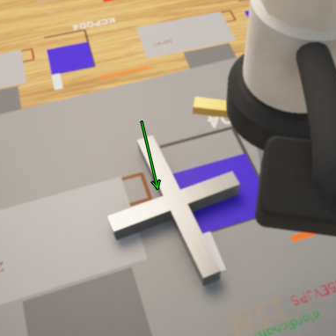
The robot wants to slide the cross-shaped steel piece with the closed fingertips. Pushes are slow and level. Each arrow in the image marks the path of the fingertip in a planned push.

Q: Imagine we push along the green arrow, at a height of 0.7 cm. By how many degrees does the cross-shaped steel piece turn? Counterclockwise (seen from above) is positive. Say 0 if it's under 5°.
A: 6
